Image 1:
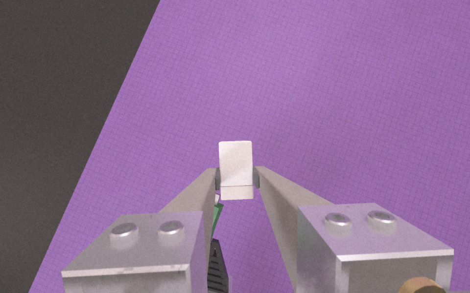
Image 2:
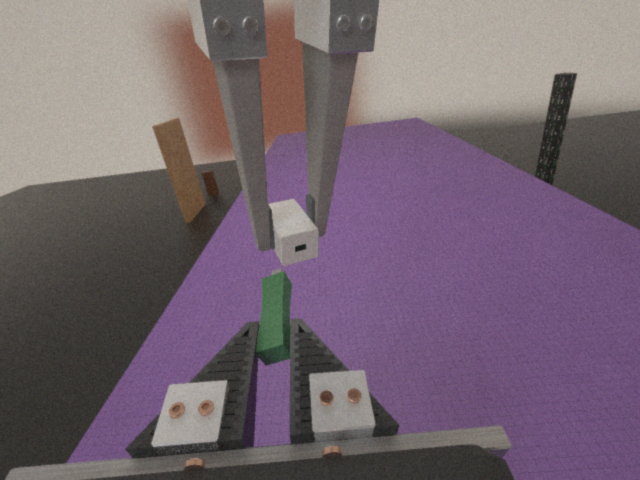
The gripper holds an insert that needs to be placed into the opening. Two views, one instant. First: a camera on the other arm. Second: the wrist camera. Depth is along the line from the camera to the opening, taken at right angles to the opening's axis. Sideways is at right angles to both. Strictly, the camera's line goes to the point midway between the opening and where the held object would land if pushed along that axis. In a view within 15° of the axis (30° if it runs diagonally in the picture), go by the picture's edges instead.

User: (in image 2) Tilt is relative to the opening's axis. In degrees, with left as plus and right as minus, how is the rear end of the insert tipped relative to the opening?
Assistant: +19°
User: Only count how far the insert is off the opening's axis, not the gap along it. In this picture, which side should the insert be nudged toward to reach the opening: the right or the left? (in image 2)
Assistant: It should be nudged toward the right.
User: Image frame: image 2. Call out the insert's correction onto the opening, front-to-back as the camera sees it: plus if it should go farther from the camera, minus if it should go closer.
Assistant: -4.6 mm
